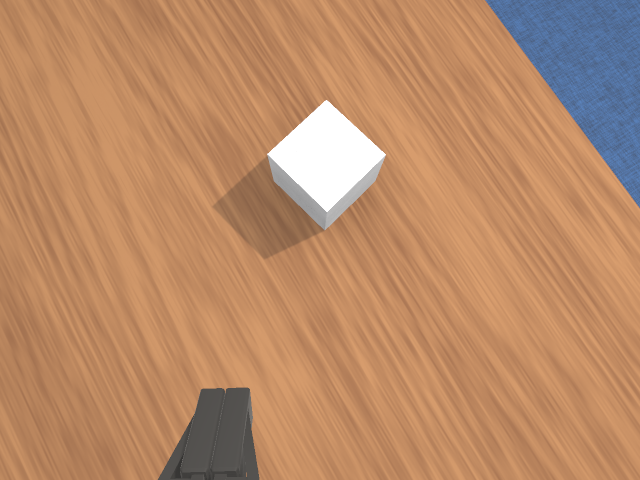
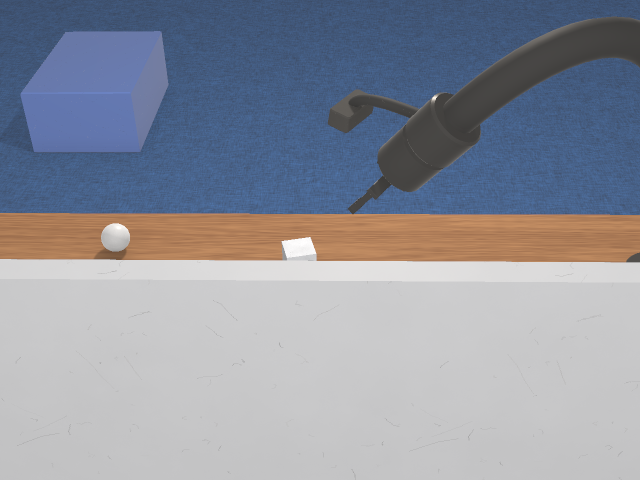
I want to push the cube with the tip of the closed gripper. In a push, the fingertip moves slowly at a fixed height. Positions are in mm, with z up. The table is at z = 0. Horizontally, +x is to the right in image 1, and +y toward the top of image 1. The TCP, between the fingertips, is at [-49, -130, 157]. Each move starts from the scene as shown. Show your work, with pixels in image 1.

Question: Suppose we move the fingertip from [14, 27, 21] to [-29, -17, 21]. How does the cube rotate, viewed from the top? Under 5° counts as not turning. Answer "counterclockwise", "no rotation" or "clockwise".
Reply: Center of mass: [325, 168]
Path: [389, 83] to [313, 155]
Looking along the push, its line passes 11 mm right of the center of mass.
Pushing on the right turns it counterclockwise.
Answer: counterclockwise

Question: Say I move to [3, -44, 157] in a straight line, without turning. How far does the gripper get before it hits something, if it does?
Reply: Path of the gripper's tip: [227, 403] to [433, 61]
Height above the table: 157 mm to 157 mm
Nothing is in the way.
Answer: All the way

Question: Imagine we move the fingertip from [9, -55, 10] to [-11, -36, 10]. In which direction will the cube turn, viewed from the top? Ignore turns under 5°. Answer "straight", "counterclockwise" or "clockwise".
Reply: Center of mass: [325, 168]
Path: [380, 227] to [344, 193]
The line of the push goes through the center of mass.
That leaves almost no lever to turn it.
Answer: straight
